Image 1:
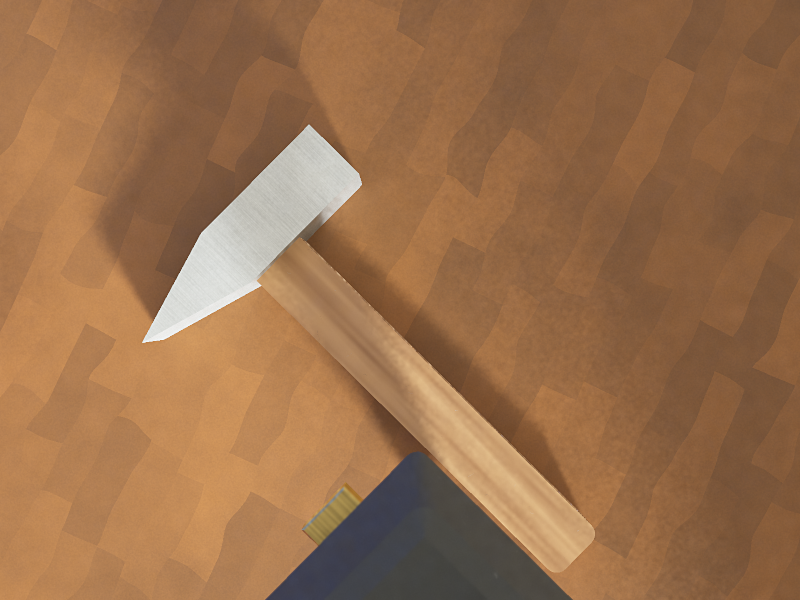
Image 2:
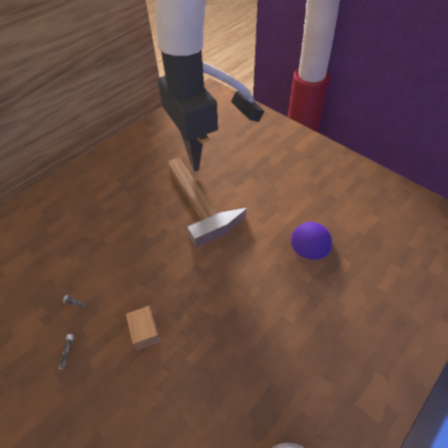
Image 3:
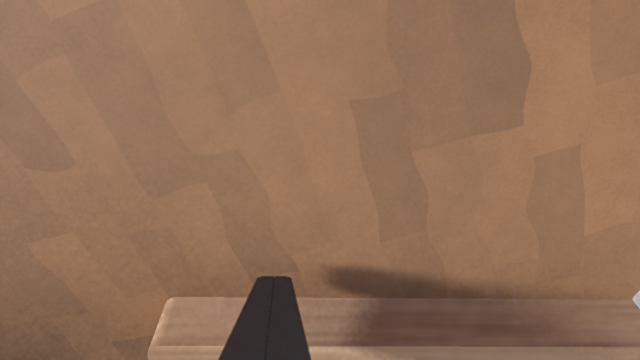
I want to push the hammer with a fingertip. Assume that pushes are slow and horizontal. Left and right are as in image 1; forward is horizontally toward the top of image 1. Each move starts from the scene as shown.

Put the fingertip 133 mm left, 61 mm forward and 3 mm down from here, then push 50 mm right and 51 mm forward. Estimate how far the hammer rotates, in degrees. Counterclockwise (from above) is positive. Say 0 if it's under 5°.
-14

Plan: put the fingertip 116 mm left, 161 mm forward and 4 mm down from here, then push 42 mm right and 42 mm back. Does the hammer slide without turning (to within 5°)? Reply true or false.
true

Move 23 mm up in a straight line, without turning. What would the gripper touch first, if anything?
Nothing

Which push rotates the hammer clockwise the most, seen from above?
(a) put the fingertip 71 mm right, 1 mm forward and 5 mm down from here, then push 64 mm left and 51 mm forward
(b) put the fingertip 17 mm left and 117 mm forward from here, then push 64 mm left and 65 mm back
(b)

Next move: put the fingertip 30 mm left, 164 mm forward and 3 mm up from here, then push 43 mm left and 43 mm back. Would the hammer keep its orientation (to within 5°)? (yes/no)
yes

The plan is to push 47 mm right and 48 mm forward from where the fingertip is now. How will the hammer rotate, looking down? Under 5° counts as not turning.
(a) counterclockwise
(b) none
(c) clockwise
a

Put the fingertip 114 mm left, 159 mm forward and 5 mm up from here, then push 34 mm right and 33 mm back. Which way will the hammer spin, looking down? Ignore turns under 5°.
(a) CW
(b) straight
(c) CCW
b

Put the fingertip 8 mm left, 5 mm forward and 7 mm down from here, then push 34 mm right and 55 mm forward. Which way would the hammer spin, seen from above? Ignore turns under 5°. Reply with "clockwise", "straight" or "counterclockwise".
counterclockwise

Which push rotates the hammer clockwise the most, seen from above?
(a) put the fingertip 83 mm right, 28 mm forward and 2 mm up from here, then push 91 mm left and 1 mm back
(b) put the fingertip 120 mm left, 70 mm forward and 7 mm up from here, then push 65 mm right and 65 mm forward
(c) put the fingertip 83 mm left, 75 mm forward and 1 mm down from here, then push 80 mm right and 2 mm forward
(a)

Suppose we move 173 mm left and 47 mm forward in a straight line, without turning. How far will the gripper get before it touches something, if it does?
All the way

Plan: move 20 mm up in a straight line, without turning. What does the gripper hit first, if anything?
Nothing

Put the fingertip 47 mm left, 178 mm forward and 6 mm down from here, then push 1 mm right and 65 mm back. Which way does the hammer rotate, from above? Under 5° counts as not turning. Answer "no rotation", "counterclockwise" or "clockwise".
clockwise

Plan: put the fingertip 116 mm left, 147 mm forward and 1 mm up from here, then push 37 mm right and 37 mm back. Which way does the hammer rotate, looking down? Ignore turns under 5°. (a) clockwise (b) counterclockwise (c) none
b
